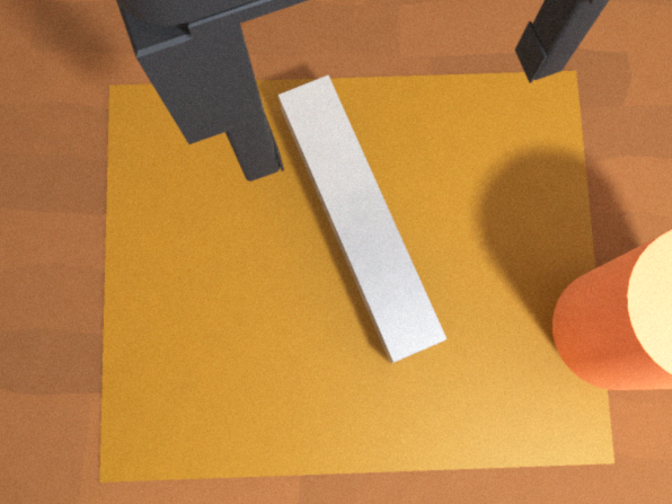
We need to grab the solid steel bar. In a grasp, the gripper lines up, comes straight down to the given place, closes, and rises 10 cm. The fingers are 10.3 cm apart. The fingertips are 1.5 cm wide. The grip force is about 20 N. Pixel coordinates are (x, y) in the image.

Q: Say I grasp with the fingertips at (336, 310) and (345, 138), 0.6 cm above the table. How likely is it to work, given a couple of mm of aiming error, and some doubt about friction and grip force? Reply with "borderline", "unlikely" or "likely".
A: unlikely
